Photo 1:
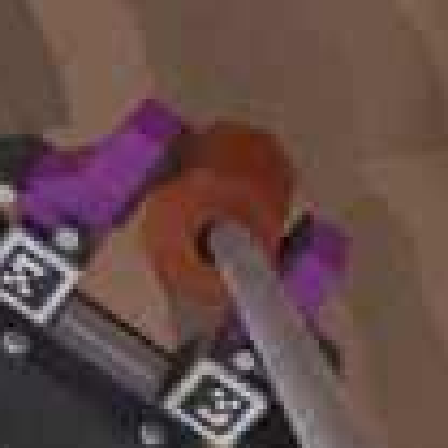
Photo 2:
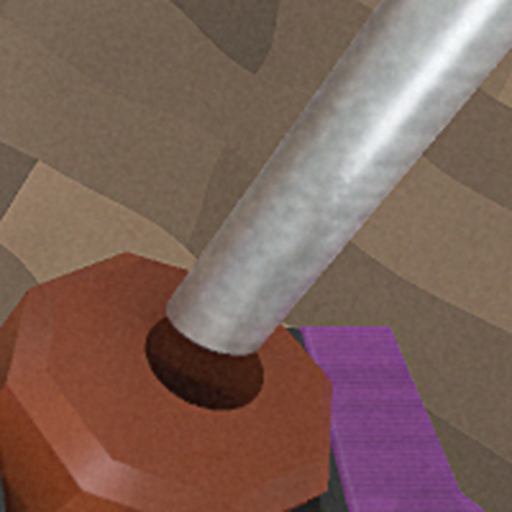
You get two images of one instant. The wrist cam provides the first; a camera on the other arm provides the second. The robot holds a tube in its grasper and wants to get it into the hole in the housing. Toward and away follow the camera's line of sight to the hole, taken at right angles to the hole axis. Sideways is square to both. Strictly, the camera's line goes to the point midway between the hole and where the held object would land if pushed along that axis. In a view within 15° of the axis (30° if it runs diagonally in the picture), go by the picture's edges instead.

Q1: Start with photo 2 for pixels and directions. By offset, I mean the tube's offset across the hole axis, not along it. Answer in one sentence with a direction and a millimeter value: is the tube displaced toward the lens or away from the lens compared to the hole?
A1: It is displaced 2.1 mm away from the lens.
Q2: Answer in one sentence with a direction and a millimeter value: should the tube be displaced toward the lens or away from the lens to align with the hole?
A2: It should be displaced 2.1 mm toward the lens.
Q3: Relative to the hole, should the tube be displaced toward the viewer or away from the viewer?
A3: Toward the viewer
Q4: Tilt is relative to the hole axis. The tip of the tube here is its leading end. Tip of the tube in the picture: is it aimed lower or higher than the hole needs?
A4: lower
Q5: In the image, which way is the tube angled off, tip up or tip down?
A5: Tip down
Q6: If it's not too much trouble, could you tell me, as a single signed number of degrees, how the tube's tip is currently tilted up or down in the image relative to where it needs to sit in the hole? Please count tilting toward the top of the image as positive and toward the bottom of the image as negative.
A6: -9°
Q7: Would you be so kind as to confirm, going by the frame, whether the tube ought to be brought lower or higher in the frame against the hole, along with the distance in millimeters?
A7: Lower, 1.7 mm
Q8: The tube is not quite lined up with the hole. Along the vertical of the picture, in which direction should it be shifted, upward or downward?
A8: Downward
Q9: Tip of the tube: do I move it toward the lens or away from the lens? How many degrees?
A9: Away from the lens, 14°
